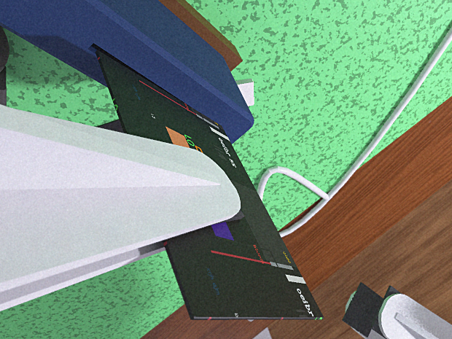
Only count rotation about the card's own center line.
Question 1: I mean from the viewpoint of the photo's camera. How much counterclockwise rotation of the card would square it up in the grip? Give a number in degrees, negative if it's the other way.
0
